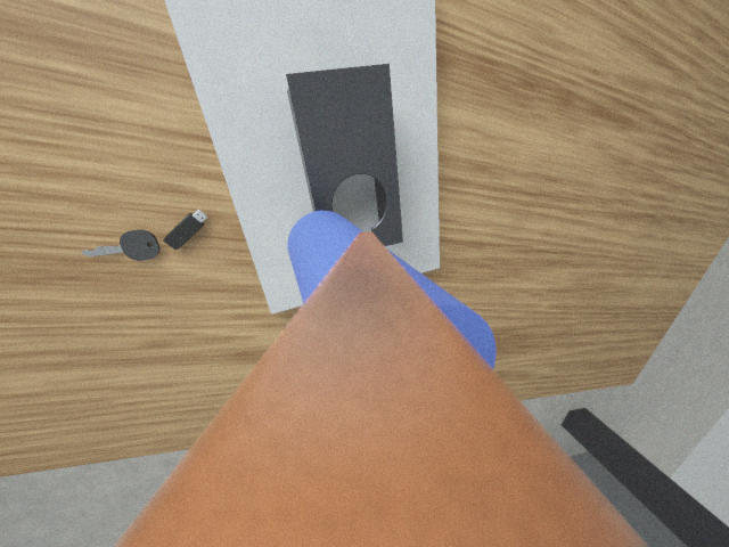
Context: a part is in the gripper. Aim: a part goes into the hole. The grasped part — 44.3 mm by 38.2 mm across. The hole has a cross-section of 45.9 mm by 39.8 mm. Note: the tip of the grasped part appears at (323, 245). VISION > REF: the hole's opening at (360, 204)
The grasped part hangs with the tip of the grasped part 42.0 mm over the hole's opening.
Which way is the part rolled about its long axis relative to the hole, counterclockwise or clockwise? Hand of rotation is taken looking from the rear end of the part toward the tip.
Clockwise

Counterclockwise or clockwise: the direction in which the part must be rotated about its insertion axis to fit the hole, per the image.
counterclockwise

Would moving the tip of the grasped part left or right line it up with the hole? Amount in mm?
Right, 34.2 mm

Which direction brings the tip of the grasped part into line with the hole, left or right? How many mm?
Right, 34.2 mm

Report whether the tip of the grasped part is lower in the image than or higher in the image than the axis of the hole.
Lower
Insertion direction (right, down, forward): [-0.30, -0.40, 0.87]
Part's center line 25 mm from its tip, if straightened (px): (331, 261)
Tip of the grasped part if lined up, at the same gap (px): (381, 218)
